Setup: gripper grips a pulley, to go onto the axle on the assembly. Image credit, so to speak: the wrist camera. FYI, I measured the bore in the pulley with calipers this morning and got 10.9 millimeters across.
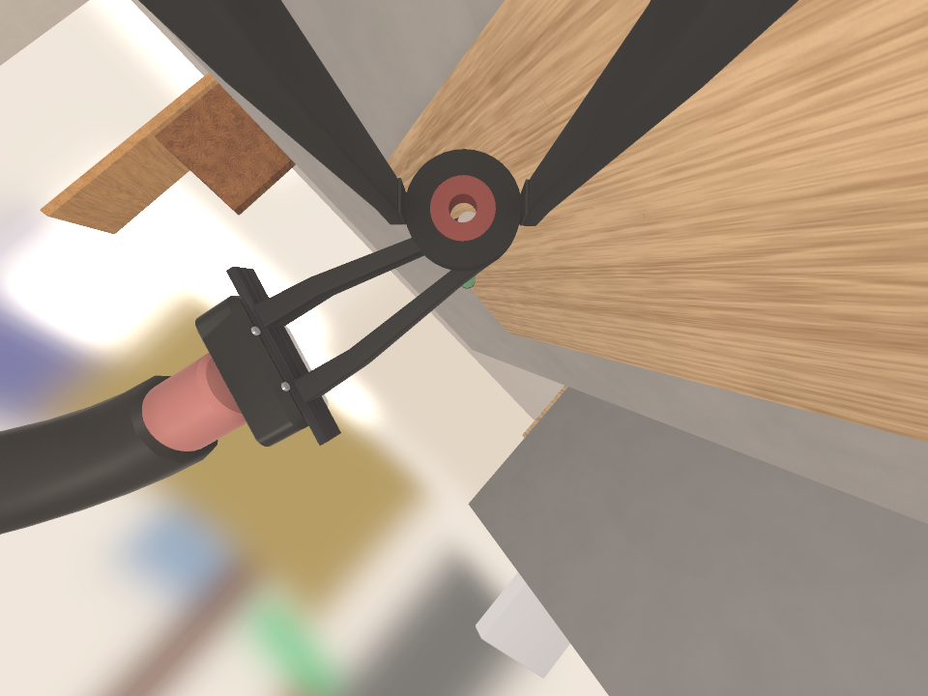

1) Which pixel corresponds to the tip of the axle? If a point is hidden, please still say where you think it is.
(469, 223)

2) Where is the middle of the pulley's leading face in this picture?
(463, 216)

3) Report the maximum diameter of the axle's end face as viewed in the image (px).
23 px

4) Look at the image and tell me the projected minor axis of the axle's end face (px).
23 px

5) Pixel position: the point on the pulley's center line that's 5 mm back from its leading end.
(463, 212)

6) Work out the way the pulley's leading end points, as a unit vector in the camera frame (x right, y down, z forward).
[0.03, -0.01, 1.00]

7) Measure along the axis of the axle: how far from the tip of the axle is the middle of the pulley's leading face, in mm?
1 mm

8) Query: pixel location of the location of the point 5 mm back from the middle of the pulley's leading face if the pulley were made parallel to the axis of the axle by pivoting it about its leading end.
(463, 212)

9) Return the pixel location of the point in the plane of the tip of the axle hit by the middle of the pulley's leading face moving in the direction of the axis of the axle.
(463, 217)

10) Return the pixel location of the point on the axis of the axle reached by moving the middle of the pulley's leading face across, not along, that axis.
(469, 222)

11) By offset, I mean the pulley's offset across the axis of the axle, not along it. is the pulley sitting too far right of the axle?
no

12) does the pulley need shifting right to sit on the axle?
yes

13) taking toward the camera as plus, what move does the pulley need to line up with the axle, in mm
+2 mm
